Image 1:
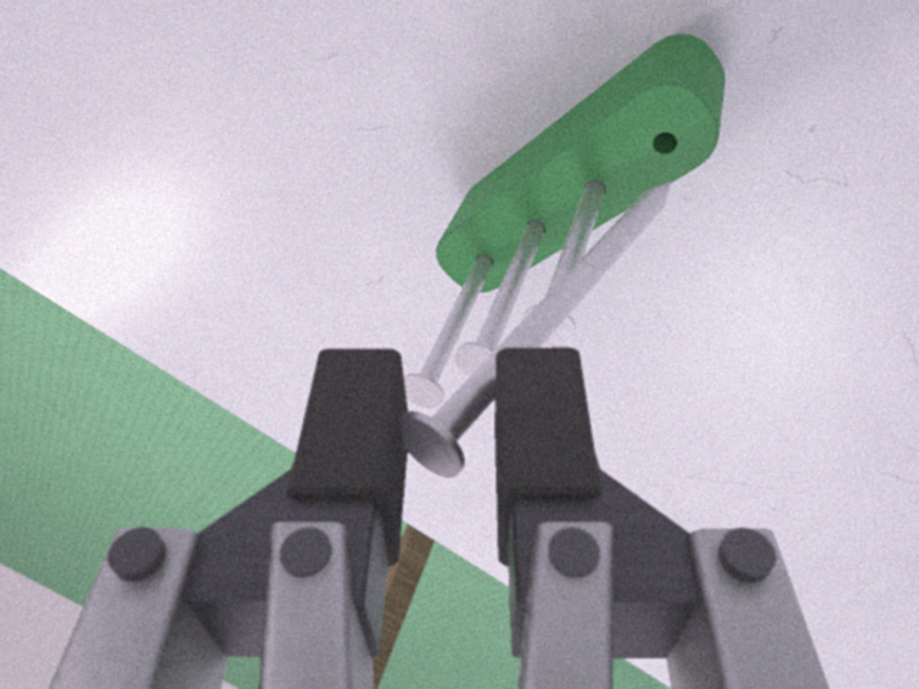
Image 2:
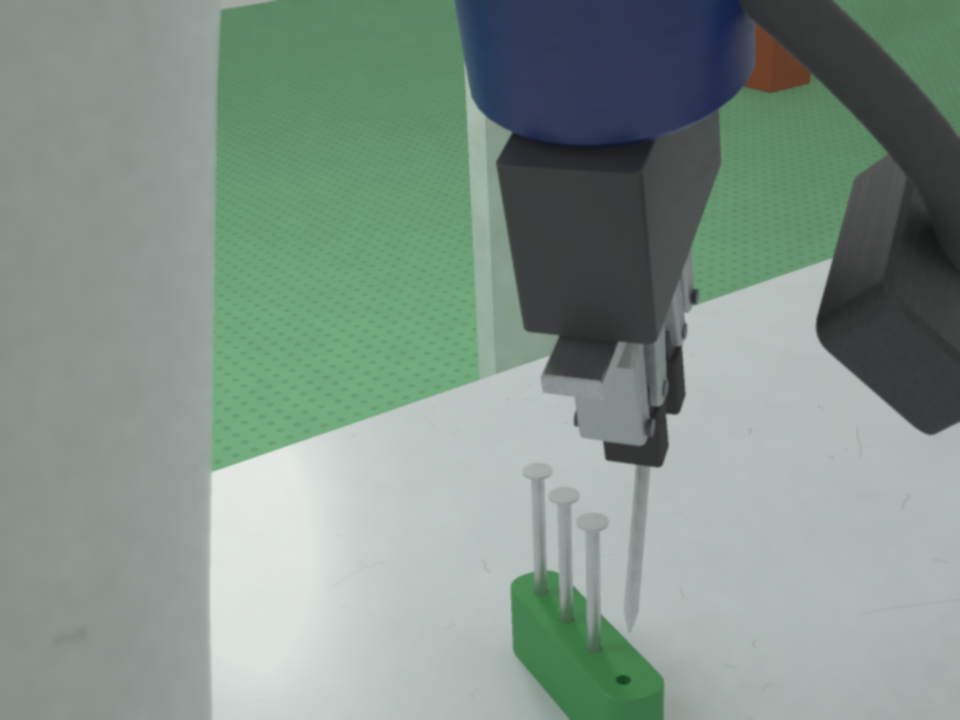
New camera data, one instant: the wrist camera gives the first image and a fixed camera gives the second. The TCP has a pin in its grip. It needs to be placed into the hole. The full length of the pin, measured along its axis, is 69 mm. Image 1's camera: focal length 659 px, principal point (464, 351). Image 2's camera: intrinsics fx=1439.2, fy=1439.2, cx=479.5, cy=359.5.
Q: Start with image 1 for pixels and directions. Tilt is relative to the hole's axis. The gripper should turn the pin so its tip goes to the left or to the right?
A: So the tip goes to the left.
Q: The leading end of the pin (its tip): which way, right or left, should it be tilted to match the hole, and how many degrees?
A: Left, 17°
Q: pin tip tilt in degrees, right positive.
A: 17
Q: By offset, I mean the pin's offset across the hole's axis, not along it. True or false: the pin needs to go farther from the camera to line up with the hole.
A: True
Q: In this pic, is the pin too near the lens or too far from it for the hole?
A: Too near
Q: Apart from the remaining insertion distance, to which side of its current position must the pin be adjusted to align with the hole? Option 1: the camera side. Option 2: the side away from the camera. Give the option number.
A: 2
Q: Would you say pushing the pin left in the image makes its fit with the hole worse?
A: No
